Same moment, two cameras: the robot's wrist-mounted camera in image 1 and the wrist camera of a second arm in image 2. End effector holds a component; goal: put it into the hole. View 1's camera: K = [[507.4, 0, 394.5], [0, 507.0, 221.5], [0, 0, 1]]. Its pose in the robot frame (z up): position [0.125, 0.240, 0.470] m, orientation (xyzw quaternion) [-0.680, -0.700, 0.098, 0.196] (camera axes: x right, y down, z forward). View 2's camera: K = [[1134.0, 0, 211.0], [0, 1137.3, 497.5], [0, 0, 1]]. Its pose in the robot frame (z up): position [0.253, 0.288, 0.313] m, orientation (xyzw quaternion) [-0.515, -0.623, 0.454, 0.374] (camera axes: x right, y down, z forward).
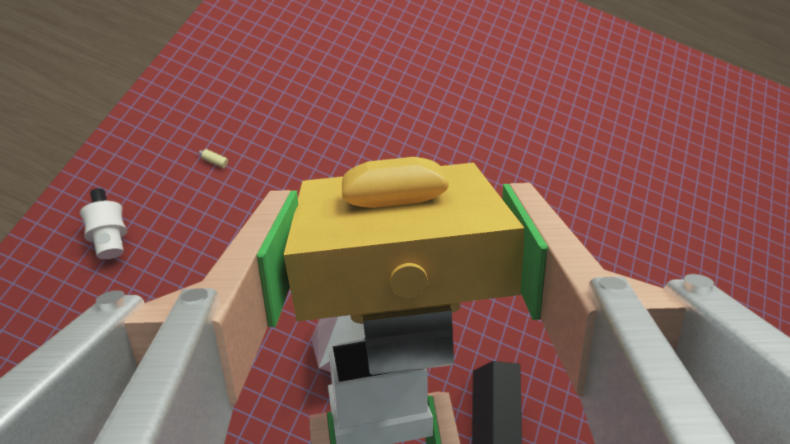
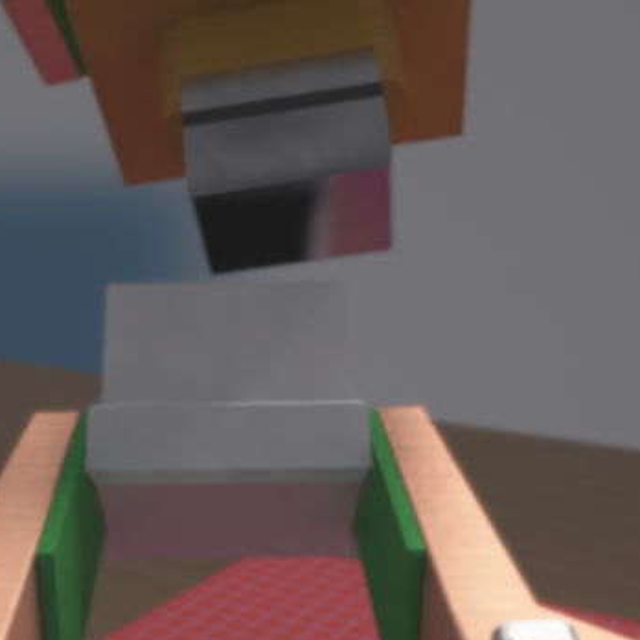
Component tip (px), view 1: (409, 352)
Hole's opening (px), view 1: (375, 356)
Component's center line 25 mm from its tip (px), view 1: (403, 288)
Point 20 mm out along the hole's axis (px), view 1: (372, 308)
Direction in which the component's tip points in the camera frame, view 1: [0.08, 0.91, 0.40]
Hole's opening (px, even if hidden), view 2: (226, 329)
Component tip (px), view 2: (295, 224)
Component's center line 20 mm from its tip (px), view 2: (283, 113)
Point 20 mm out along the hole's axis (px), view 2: (225, 217)
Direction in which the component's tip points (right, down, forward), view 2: [0.06, 0.90, -0.44]
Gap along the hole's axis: 9 mm
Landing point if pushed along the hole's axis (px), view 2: (298, 276)
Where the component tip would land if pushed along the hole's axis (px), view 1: (409, 373)
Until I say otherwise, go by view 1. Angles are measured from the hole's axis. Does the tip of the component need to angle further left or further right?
Further left
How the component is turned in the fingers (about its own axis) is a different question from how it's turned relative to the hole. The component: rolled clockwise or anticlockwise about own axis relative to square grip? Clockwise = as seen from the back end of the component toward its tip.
Anticlockwise
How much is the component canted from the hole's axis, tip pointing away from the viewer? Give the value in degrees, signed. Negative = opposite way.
1
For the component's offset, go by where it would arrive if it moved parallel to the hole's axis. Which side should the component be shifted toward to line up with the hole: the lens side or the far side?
the far side
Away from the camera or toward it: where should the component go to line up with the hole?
Away from it
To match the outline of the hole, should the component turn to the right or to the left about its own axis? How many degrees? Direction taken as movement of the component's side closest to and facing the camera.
8 degrees right
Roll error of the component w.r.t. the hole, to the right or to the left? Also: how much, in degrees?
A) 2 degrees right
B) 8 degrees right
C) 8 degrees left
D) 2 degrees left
C
